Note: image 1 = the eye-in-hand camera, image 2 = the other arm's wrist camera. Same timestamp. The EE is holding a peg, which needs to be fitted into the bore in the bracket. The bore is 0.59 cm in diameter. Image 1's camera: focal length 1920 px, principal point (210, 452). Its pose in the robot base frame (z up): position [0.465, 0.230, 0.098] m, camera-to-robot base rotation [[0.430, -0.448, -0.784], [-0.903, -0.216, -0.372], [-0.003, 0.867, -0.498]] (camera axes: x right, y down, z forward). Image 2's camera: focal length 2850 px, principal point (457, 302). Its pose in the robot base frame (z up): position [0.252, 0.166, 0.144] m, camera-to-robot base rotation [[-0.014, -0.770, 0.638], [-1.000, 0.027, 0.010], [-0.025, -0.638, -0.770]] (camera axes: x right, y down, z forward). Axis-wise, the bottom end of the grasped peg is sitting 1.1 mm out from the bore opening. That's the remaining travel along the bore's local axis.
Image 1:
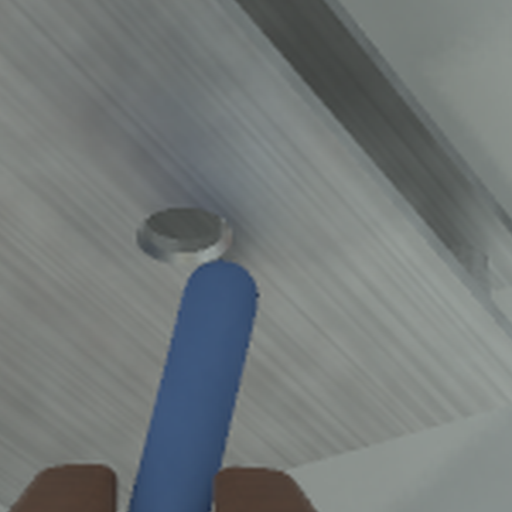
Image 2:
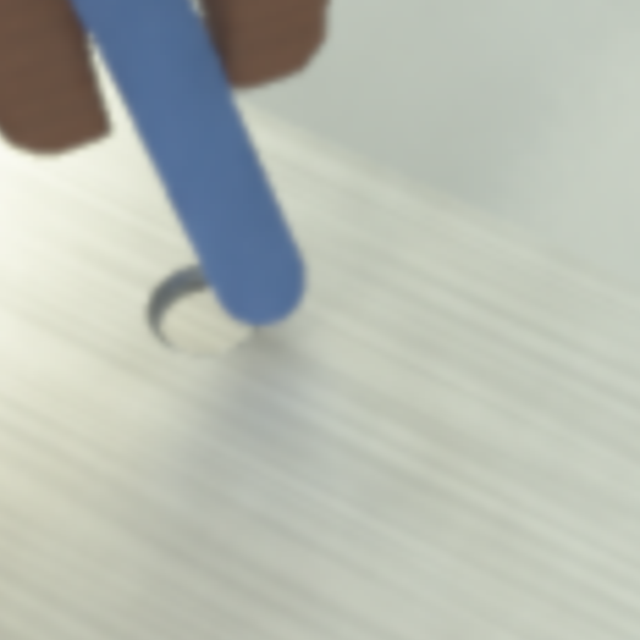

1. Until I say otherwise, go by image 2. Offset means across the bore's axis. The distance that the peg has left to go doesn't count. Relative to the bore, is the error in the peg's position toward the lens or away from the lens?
Toward the lens
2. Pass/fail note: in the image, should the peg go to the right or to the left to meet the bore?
To the left
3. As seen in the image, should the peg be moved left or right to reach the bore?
Left
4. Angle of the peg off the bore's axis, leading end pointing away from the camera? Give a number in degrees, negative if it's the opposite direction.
+3
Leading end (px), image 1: (228, 268)
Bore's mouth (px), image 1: (184, 237)
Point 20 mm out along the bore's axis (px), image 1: (181, 473)
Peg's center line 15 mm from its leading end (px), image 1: (187, 437)
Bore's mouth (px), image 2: (206, 308)
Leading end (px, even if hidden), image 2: (271, 305)
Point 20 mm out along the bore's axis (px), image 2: (172, 72)
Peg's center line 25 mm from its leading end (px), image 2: (148, 33)
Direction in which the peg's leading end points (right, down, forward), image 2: [0.20, 0.56, 0.80]
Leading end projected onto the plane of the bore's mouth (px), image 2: (272, 316)
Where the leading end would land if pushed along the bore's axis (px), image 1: (228, 256)
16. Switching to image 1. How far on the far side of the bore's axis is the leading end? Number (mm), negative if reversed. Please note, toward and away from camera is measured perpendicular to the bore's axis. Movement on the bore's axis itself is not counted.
+2.4
